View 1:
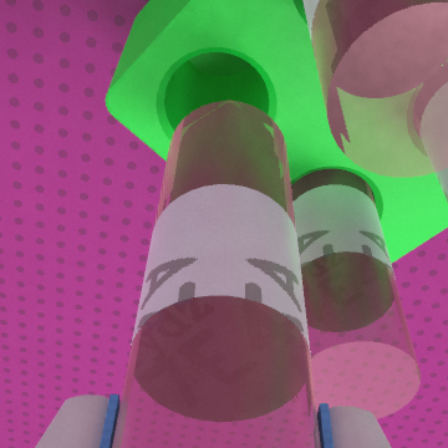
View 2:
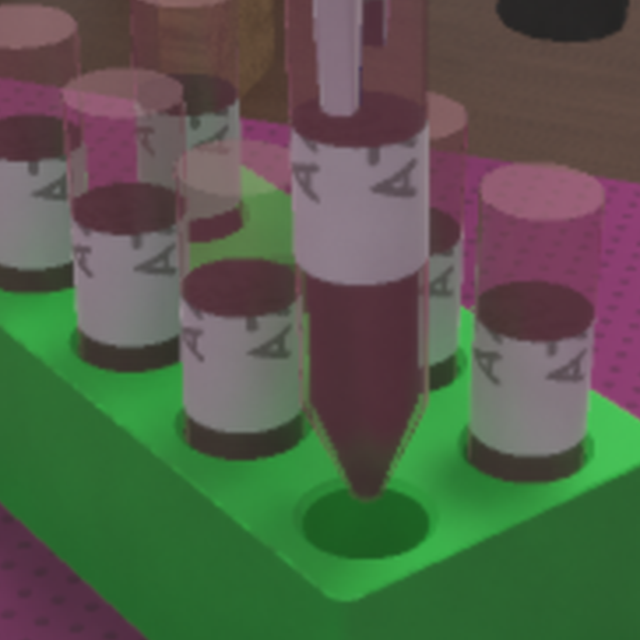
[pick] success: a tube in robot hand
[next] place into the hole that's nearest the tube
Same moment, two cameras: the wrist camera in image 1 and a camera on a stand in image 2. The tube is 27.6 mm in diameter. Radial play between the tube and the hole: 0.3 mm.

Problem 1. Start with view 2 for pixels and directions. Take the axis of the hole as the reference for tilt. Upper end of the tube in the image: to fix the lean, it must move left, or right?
right

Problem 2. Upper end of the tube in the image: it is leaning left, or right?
left

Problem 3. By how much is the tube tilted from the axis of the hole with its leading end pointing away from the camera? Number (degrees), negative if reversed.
0

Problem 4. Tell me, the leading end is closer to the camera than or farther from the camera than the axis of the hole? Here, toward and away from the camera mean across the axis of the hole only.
farther

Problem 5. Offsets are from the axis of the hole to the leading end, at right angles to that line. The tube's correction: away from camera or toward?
Toward the camera.

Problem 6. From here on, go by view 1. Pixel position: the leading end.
(229, 112)

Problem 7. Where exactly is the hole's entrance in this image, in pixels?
(216, 108)

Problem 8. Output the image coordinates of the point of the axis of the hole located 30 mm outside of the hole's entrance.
(211, 165)

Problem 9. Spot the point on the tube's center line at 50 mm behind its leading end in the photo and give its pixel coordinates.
(225, 217)

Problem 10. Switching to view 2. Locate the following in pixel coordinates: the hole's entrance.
(366, 515)

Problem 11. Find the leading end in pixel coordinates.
(366, 493)

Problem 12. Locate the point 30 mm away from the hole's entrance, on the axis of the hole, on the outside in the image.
(367, 401)

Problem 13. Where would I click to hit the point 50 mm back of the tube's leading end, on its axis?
(362, 296)

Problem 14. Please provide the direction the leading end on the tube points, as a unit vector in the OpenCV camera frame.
[-0.04, 0.86, 0.51]

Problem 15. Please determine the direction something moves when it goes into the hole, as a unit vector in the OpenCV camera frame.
[-0.07, 0.85, 0.52]

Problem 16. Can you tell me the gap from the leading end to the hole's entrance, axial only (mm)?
3.6 mm

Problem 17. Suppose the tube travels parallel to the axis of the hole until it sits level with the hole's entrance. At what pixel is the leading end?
(366, 506)

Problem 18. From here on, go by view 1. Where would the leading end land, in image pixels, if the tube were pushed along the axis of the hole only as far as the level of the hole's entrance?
(229, 106)
